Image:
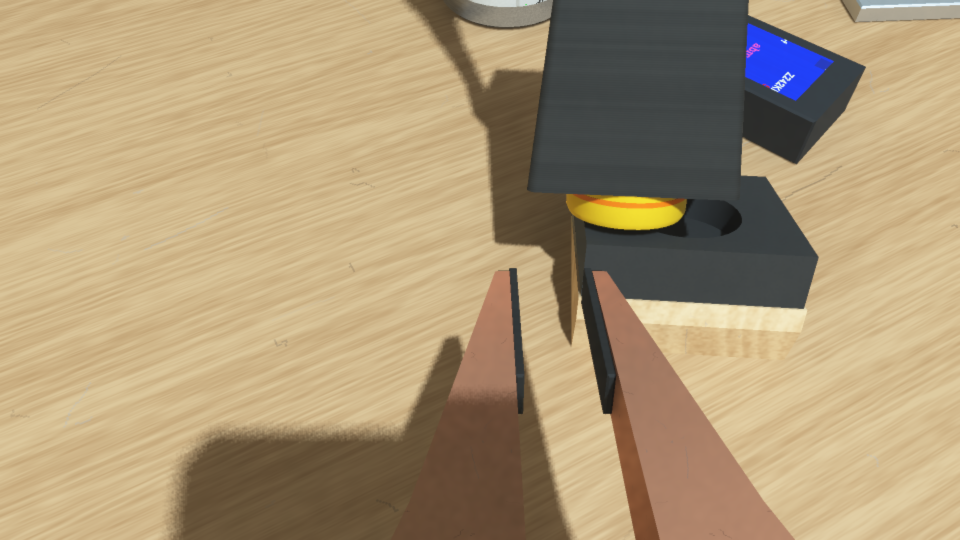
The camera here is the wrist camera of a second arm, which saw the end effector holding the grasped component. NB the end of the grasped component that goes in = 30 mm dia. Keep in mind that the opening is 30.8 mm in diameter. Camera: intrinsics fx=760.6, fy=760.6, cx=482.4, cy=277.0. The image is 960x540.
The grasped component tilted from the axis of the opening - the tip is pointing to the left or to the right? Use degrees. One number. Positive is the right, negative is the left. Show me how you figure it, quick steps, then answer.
Tip at [624, 210]
30 mm back along its center line: [635, 91]
If it were straight, that would be at [640, 95]
The difference has a component of 5.2 px to the left
At about 4.25 px/mm, that's 5.2 / 4.25 = 1.2 mm
Its rear end leans asin(1.2 / 30) = 2° that way, so its tip points to the right
Answer: 2
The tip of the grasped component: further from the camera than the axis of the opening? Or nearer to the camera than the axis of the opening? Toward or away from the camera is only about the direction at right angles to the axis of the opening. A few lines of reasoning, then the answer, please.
Tip at [624, 210], opening at [681, 211]
Gap along the axis ≈ 1.7 mm
Pushed straight in, it lands at [623, 216]
Its miss has a component of 12.5 px nearer to the camera
Scale that way ≈ 1.61 px/mm
Offset = 12.5 / 1.61 = 7.8 mm
Answer: Nearer
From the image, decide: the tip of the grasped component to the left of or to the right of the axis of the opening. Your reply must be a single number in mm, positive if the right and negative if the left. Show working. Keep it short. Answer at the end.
Tip at [624, 210], opening at [681, 211]
Gap along the axis ≈ 1.7 mm
Pushed straight in, it lands at [623, 216]
Its miss has a component of 56.2 px to the left
Scale that way ≈ 3.93 px/mm
Offset = 56.2 / 3.93 = 14.3 mm
Answer: -14.3
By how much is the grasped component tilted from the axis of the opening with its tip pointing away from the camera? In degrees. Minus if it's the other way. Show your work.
Tip at [624, 210]
30 mm back along its center line: [635, 91]
If it were straight, that would be at [640, 95]
The difference has a component of 3.7 px further from the camera
At about 1.22 px/mm, that's 3.7 / 1.22 = 3.0 mm
Its rear end leans asin(3.0 / 30) = 6° that way, so its tip points nearer to the camera
Answer: -6
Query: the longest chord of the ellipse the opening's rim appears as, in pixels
120
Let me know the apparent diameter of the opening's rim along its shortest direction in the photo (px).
48
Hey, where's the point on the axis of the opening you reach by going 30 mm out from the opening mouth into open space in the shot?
[701, 98]
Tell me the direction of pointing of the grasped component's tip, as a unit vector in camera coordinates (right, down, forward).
[-0.01, 0.91, 0.41]
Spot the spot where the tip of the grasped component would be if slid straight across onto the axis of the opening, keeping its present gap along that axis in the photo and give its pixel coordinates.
[682, 205]
